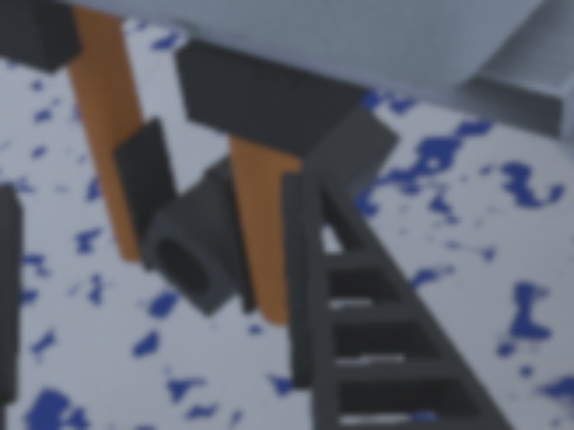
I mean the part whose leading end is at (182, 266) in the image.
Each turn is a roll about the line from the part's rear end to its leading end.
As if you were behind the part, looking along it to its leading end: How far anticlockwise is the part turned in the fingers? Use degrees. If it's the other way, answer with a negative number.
28.0
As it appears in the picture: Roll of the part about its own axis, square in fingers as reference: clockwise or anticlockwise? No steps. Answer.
Clockwise
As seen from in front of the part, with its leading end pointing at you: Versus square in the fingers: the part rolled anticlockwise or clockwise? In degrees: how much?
28.0 degrees clockwise
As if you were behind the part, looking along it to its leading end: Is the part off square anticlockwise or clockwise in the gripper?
Anticlockwise
